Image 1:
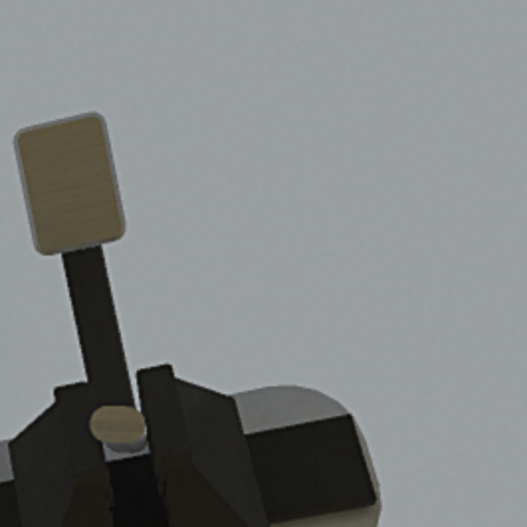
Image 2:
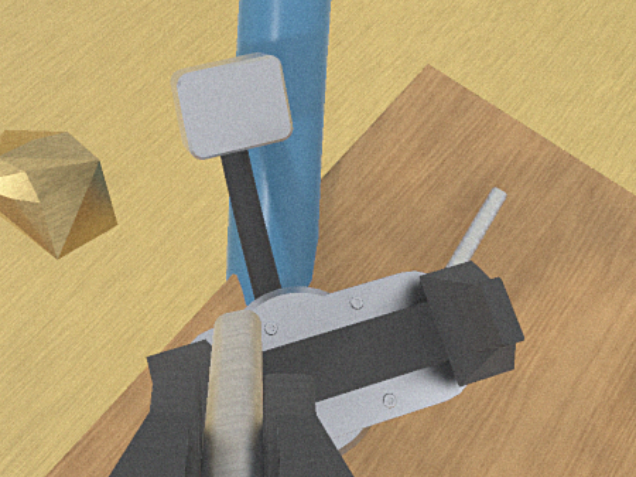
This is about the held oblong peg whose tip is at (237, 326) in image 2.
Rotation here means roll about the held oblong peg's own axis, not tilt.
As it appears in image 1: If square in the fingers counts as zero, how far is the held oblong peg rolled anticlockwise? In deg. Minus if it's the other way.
-15
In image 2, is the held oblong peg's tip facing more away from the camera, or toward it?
Away
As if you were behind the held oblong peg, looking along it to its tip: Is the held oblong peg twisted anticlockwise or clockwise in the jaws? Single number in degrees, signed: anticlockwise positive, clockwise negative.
15
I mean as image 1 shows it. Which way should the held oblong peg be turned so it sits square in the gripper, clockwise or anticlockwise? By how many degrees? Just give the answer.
15 deg anticlockwise
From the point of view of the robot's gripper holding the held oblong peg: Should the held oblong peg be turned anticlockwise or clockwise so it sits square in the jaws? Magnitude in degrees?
15 deg clockwise
